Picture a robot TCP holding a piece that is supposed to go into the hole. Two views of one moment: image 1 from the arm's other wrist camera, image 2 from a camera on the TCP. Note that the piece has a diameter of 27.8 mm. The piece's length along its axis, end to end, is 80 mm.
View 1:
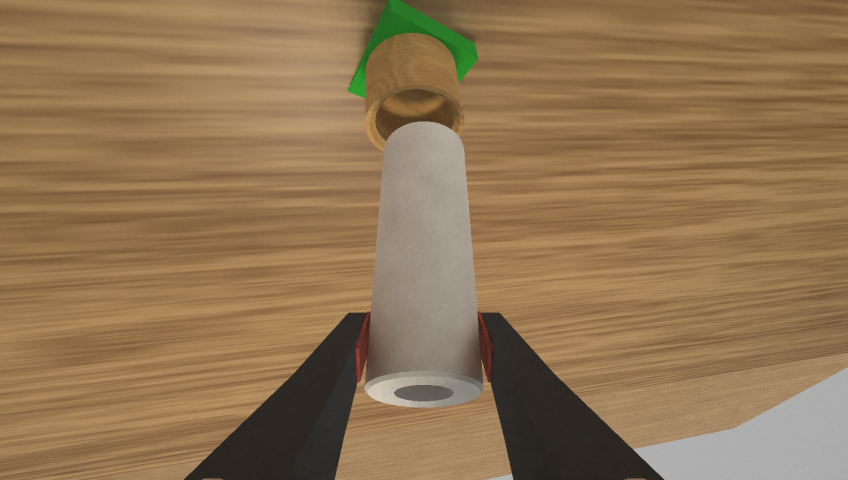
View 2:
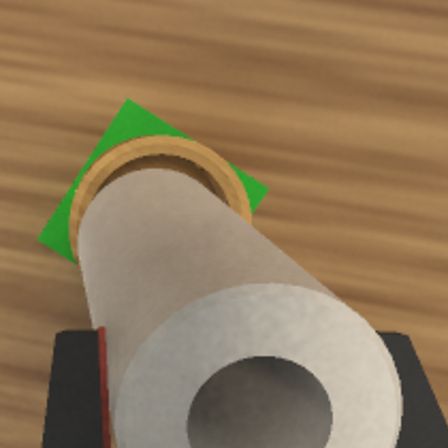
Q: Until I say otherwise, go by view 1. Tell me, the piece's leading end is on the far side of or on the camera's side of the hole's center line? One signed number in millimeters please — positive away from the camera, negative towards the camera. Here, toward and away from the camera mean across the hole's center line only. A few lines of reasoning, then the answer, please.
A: Tip at (424, 153), hole at (415, 125)
Gap along the axis ≈ 15.1 mm
Pushed straight in, it lands at (421, 122)
Its miss has a component of 2.6 px towards the camera
Scale that way ≈ 2.03 px/mm
Offset = 2.6 / 2.03 = 1.3 mm
So: -1.3
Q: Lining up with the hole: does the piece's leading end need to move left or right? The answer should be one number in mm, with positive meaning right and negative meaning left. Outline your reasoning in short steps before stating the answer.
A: Tip at (424, 153), hole at (415, 125)
Gap along the axis ≈ 15.1 mm
Pushed straight in, it lands at (421, 122)
Its miss has a component of 6.2 px right
Scale that way ≈ 2.73 px/mm
Offset = 6.2 / 2.73 = 2.3 mm
So: -2.3
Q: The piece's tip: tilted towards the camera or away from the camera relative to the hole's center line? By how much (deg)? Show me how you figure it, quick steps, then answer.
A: If it were straight, the piece would be seen about 48° from end-on
It's seen about 43° from end-on
Its tail end leans 48 - 43 = 5° towards the camera, so its tip points away from the camera
So: away, 5 degrees
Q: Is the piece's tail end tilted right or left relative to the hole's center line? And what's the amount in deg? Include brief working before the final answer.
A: Tip at (424, 153)
50 mm back along its center line: (424, 279)
If it were straight, that would be at (436, 286)
The difference has a component of 11.7 px left
At about 3.56 px/mm, that's 11.7 / 3.56 = 3.3 mm
Its tail end leans asin(3.3 / 50) = 4° that way, so its tip points right
So: left, 4 degrees
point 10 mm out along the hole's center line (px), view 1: (416, 146)
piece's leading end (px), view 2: (152, 243)
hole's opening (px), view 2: (159, 227)
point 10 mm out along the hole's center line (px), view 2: (162, 233)
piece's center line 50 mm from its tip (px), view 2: (201, 326)
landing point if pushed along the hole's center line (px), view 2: (148, 234)
